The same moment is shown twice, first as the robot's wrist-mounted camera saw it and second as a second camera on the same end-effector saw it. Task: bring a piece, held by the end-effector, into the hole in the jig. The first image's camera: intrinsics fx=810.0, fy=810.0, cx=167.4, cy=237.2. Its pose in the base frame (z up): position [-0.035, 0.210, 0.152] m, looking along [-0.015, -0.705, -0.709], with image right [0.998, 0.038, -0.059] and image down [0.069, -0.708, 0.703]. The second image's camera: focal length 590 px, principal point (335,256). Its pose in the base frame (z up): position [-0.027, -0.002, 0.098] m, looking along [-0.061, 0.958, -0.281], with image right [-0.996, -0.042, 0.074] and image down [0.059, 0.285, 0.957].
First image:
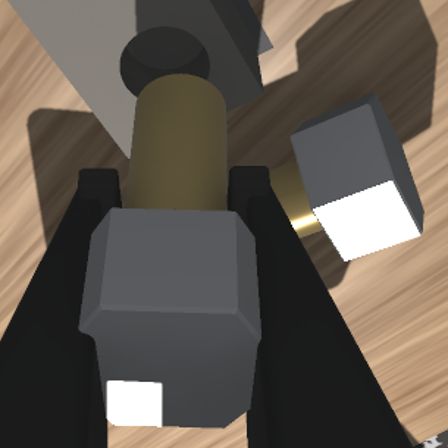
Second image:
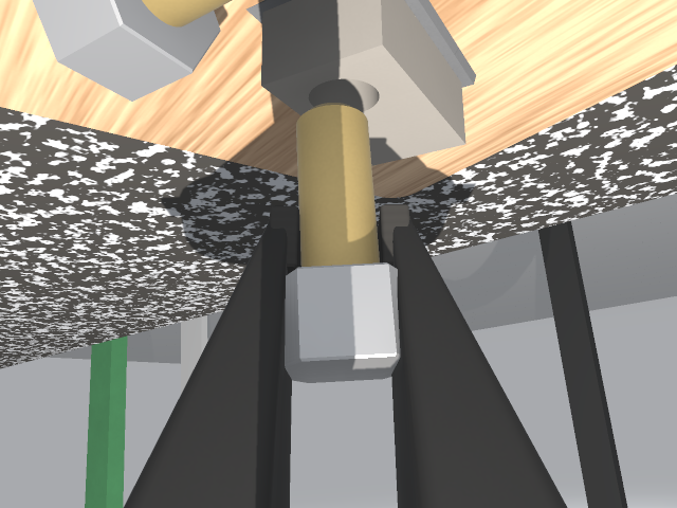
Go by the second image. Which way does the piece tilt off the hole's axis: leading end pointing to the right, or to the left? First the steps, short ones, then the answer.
Leading end at (331,118)
50 mm back along its center line: (344,328)
If it were straight, that would be at (333,332)
The difference has a component of 10.6 px to the right
At about 4.79 px/mm, that's 10.6 / 4.79 = 2.2 mm
Its back end leans asin(2.2 / 50) = 3° that way, so its leading end points to the left
So: Left
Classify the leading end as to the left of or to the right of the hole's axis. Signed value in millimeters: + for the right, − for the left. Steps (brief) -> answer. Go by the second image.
Leading end at (331,118), hole at (343,98)
Gap along the axis ≈ 7.2 mm
Pushed straight in, it lands at (331,90)
Its miss has a component of 12.5 px to the left
Scale that way ≈ 4.17 px/mm
Offset = 12.5 / 4.17 = 3.0 mm
So: -3.0
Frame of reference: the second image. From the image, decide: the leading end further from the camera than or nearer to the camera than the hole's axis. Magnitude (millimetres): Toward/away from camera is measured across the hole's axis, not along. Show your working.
The second image: leading end at (331,118), hole at (343,98)
The first image: leading end at (181,104), hole at (164,67)
Let g be the gap along the axis, d the offset away from the second image's camera, and s the offset to the right in the second image
s ≈ -3.0 mm
In the second image it looks 4.5 mm out along the axis: 0.87 g + 0.49 d + 0.01 s = 4.5
In the first image it looks 6.6 mm out along the axis: 0.51 g - 0.86 d + 0.02 s = 6.6
Solving: g = 7.2 mm, d = -3.5 mm
So: Nearer, 3.5 mm
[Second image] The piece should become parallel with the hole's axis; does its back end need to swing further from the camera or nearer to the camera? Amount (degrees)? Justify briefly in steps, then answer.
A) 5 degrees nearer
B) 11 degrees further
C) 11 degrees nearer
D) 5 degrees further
Leading end at (331,118)
50 mm back along its center line: (344,328)
If it were straight, that would be at (333,332)
The difference has a component of 2.8 px nearer to the camera
At about 0.6 px/mm, that's 2.8 / 0.6 = 4.7 mm
Its back end leans asin(4.7 / 50) = 5° that way, so its leading end points further from the camera
So: D
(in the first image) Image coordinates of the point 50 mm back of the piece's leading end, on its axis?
(171,322)
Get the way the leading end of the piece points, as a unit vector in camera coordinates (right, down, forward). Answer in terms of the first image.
[0.04, -0.74, 0.67]
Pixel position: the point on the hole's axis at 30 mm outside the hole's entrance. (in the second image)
(345,215)
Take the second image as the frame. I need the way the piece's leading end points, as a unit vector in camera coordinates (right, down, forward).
[-0.05, -0.94, 0.34]
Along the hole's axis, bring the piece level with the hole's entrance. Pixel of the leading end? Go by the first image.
(180,83)
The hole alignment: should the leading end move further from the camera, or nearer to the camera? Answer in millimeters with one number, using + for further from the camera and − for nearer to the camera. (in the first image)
-3.5
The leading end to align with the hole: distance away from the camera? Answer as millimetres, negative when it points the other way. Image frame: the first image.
-3.5
